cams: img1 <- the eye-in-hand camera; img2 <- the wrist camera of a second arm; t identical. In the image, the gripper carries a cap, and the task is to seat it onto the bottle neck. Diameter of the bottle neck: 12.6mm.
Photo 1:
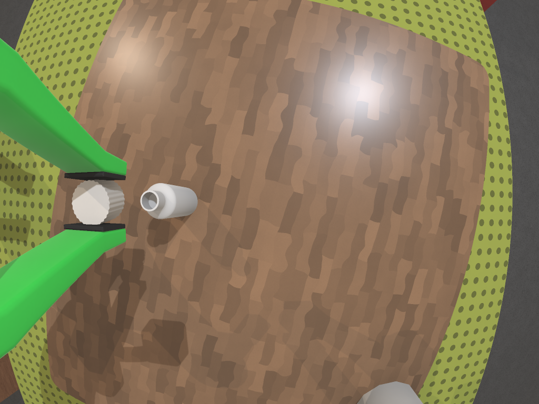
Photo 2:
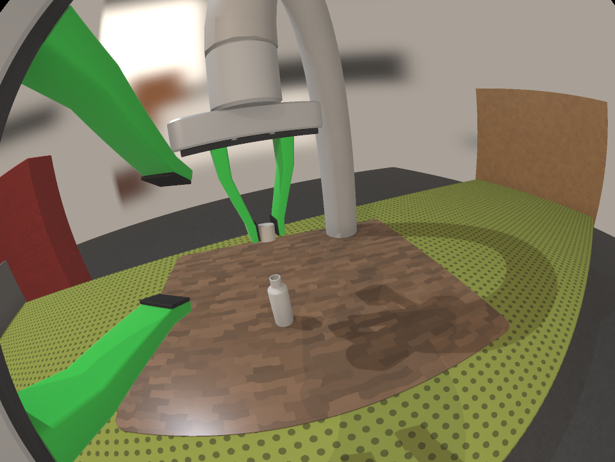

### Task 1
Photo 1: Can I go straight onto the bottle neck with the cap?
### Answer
No. Swing the cap's tail end 6° toward the top of the picture and 8° away from the viewer, pivoting on its leading end. Then push it straight on.
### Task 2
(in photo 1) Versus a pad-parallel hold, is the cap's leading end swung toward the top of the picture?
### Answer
Yes
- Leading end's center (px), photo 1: [106, 199]
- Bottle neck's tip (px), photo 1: [149, 200]
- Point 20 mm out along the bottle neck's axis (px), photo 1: [133, 200]
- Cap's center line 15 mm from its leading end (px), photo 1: [90, 203]
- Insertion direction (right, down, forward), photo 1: [0.01, 0.01, 1.00]
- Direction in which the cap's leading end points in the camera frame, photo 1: [-0.12, -0.09, 0.99]
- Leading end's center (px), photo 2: [267, 239]
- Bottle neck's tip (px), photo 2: [274, 277]
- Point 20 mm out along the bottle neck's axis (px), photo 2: [271, 261]
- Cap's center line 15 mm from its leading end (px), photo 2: [265, 225]
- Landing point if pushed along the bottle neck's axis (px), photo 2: [274, 277]
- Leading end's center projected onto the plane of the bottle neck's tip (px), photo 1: [149, 200]
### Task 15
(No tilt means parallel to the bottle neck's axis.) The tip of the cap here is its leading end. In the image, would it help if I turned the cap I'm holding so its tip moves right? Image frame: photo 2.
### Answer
Yes
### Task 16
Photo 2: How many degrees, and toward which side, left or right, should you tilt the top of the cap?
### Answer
4 degrees, left
